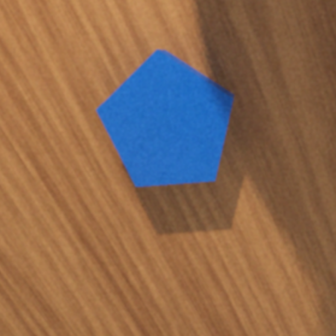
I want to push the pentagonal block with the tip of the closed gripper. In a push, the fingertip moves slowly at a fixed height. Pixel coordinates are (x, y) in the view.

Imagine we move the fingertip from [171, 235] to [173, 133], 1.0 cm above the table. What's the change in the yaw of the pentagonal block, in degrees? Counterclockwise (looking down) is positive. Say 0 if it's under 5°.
0
